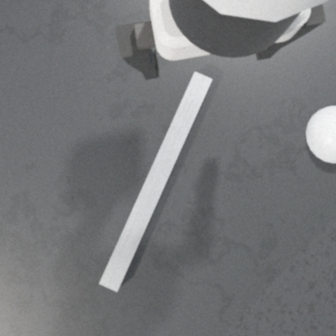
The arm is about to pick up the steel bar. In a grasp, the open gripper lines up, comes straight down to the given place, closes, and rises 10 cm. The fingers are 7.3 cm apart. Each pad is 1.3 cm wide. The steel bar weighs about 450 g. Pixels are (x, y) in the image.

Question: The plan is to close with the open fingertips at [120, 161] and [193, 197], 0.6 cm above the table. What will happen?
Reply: It's held firmly, and lifts cleanly.
